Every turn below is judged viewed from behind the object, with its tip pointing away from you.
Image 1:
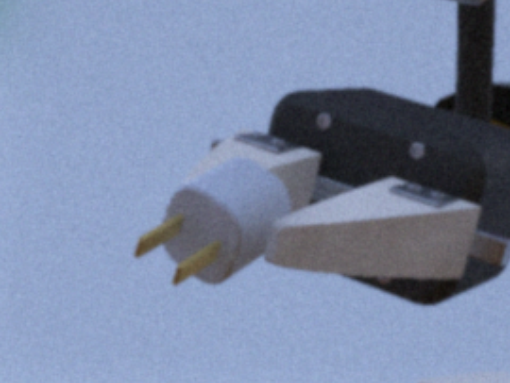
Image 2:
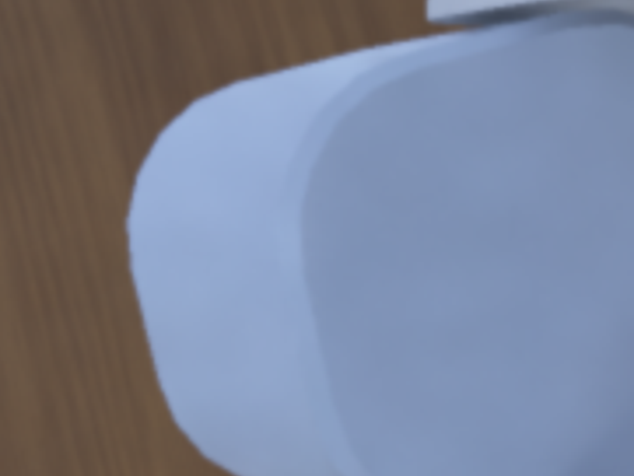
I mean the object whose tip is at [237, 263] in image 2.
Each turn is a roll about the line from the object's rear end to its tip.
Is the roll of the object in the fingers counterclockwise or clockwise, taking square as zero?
counterclockwise
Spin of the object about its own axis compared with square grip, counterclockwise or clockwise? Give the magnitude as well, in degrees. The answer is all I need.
16 degrees counterclockwise
